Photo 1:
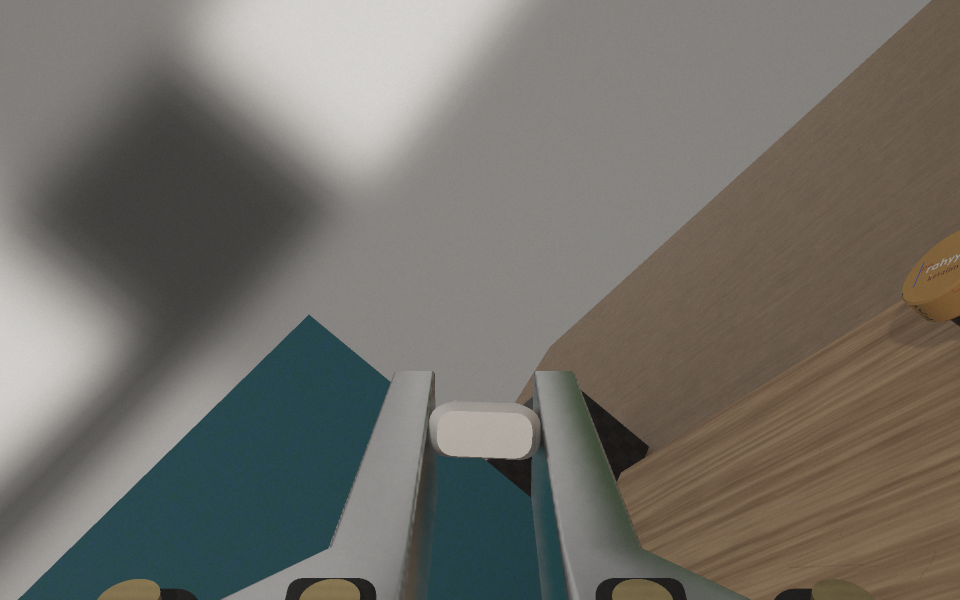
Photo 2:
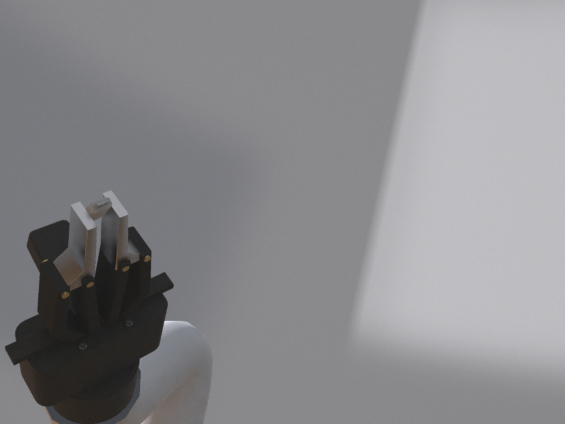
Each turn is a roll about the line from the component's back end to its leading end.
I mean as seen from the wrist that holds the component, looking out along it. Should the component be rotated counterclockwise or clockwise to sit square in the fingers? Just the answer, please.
counterclockwise
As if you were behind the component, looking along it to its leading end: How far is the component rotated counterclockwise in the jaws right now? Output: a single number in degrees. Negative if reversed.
-2
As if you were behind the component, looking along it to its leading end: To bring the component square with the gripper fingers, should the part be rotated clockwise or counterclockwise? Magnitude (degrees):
counterclockwise, 2°
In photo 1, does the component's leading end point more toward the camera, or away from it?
away
